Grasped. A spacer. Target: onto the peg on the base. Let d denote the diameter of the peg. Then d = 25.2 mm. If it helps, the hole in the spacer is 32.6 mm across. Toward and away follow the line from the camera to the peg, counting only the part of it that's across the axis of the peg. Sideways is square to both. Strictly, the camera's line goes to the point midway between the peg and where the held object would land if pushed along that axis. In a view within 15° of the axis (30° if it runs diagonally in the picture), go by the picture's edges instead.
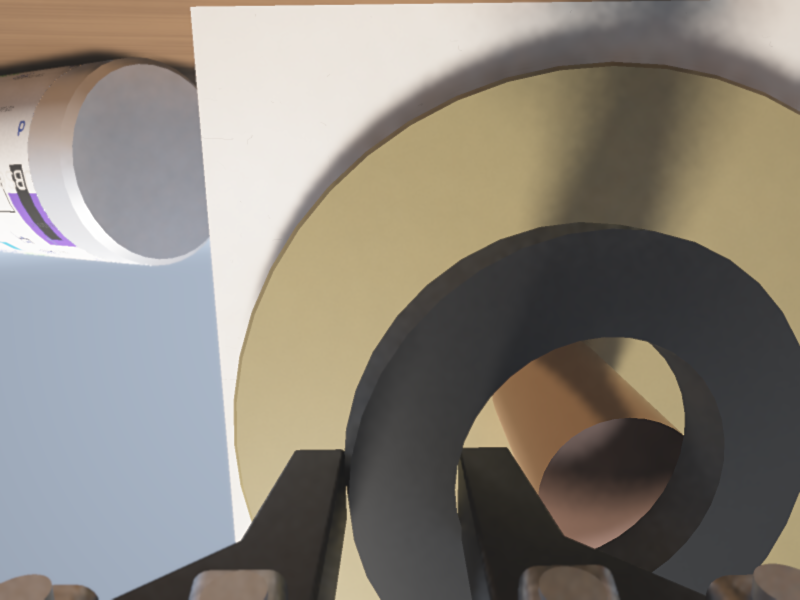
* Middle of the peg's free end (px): [623, 497]
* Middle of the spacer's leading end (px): [566, 444]
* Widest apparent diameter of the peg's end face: 174 px
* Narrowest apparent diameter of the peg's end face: 151 px
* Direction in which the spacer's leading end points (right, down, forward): [-0.17, -0.22, 0.96]
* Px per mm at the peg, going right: 6.9
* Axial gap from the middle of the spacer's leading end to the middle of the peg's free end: 9.4 mm
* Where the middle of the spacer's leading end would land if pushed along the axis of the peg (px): [547, 413]
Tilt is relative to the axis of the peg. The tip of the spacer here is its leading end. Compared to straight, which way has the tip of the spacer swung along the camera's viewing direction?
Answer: Toward the camera
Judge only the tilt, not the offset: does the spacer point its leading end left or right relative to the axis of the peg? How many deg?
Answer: Left, 8°
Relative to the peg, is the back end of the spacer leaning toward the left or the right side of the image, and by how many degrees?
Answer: Toward the right side, 8 degrees
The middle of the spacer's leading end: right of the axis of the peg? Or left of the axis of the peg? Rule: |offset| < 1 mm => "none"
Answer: Left
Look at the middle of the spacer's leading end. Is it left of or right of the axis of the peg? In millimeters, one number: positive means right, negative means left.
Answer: -2.6
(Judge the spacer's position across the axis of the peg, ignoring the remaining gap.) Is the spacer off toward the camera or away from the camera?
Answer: toward the camera
